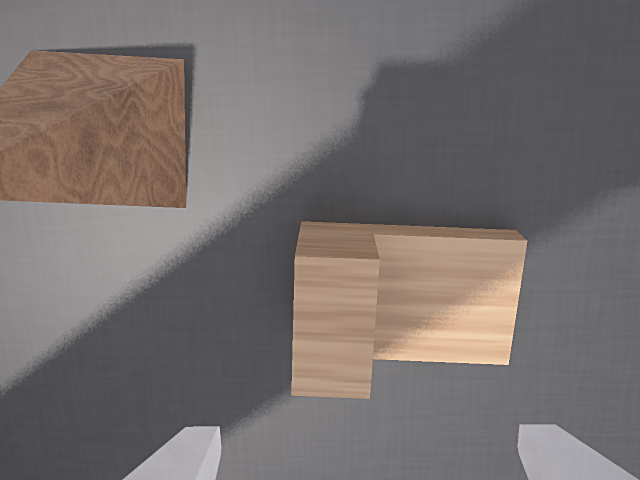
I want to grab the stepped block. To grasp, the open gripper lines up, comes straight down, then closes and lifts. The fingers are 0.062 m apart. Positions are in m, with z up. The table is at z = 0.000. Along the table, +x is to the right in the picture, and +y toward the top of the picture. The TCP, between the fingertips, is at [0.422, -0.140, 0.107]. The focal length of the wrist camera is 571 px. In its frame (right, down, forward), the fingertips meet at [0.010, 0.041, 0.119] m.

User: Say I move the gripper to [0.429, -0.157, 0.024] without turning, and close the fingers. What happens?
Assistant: It's held firmly, and lifts cleanly.

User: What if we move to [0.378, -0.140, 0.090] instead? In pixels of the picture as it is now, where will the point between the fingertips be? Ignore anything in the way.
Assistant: [178, 390]

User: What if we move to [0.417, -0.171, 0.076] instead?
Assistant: [339, 462]

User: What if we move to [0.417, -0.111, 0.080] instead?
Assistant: [342, 263]

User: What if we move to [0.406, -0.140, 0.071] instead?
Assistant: [299, 353]

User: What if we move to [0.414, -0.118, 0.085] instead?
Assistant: [327, 296]

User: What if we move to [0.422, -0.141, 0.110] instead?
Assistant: [369, 451]

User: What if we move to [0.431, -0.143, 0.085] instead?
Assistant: [395, 391]
